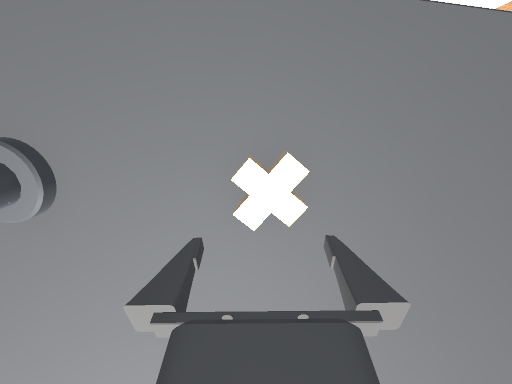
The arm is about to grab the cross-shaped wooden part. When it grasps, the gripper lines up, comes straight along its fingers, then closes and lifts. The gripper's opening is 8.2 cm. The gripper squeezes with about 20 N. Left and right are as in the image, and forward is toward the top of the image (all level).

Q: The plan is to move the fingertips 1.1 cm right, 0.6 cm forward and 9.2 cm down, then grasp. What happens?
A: It's held firmly, and lifts cleanly.

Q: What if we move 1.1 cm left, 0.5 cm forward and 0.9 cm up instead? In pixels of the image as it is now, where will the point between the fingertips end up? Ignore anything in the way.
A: (246, 242)

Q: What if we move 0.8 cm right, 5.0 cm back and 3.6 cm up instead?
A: (276, 348)

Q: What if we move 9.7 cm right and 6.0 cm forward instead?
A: (426, 154)

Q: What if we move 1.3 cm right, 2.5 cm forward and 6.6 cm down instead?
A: (276, 180)
